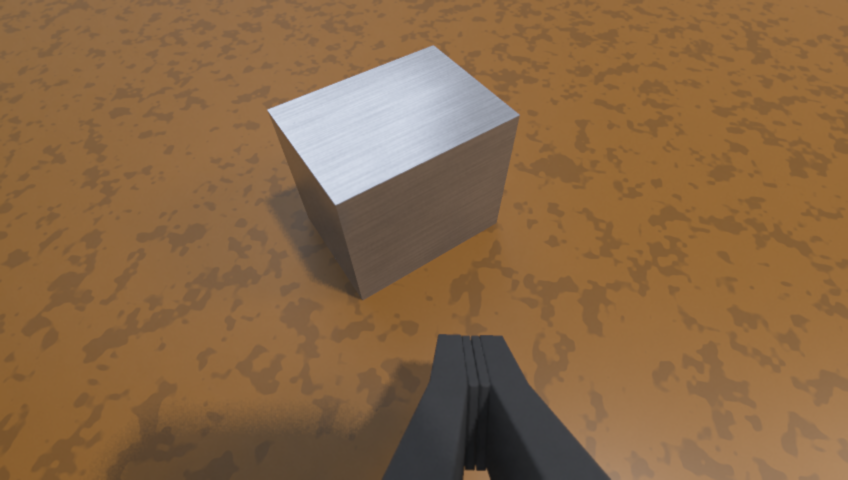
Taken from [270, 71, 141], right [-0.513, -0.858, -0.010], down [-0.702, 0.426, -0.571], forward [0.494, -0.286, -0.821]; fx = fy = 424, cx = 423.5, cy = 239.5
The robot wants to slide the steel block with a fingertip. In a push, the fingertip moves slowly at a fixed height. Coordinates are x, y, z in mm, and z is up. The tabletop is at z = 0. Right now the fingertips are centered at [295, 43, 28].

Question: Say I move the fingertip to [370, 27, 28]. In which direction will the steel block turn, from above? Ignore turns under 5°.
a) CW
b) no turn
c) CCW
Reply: a
